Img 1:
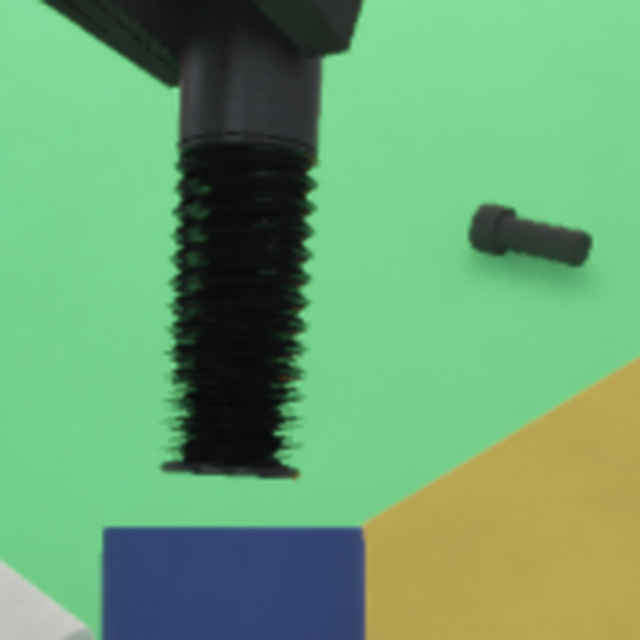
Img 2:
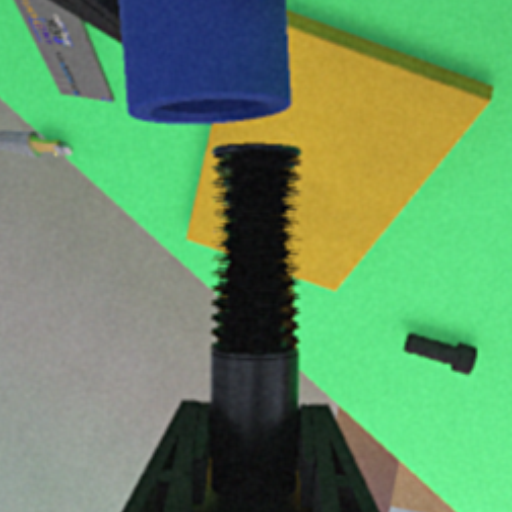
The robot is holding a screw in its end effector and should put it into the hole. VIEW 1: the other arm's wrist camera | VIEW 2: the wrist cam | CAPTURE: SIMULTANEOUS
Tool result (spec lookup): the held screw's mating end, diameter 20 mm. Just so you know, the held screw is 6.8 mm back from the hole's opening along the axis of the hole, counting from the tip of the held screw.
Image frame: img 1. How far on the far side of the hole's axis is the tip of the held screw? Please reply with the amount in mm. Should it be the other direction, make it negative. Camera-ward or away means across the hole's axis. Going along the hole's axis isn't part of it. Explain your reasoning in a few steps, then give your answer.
Img 1: tip at (229, 476), hole at (233, 526)
Img 2: tip at (257, 148), hole at (210, 111)
Let g be the gap along the axis, d the offset away from img 1's camera, and s the offset to the right in img 1
s ≈ -0.5 mm
In img 1 it looks 6.8 mm out along the axis: 1.0 g = 6.8
In img 2 it looks 9.4 mm across the axis (right is positive): 0.71 d - 0.71 s = 9.4
Solving: g = 6.8 mm, d = 12.7 mm
Final answer: 12.7
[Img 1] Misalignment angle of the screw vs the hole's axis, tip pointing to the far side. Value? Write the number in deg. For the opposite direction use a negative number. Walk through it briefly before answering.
Tip at (229, 476)
50 mm back along its center line: (249, 108)
If it were straight, that would be at (229, 112)
The difference has a component of 5.1 px to the near side
At about 2.42 px/mm, that's 5.1 / 2.42 = 2.1 mm
Its rear end leans asin(2.1 / 50) = 2° that way, so its tip points to the far side
Final answer: 2
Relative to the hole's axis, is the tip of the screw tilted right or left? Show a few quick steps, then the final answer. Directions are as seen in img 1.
Tip at (229, 476)
50 mm back along its center line: (249, 108)
If it were straight, that would be at (229, 112)
The difference has a component of 20.2 px right
At about 7.32 px/mm, that's 20.2 / 7.32 = 2.8 mm
Its rear end leans asin(2.8 / 50) = 3° that way, so its tip points left
Final answer: Left
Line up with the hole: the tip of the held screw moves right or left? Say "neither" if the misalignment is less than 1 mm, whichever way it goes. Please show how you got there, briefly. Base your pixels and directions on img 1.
Tip at (229, 476), hole at (233, 526)
Gap along the axis ≈ 6.8 mm
Pushed straight in, it lands at (229, 526)
Its miss has a component of 3.6 px left
Scale that way ≈ 7.73 px/mm
Offset = 3.6 / 7.73 = 0.5 mm
Final answer: neither
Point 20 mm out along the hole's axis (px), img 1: (233, 366)
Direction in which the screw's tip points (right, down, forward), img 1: [-0.06, 1.00, -0.02]
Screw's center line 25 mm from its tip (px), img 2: (255, 265)
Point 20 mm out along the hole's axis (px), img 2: (216, 211)
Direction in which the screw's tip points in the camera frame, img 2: [0.01, -1.00, -0.07]
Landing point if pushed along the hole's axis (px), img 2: (255, 116)
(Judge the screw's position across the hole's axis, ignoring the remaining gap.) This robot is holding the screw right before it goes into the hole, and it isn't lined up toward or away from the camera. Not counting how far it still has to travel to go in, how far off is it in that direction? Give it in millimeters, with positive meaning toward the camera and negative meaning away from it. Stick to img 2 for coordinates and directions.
-9.1 mm
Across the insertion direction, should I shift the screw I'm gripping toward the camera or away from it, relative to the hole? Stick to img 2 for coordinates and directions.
I should shift it toward the camera.
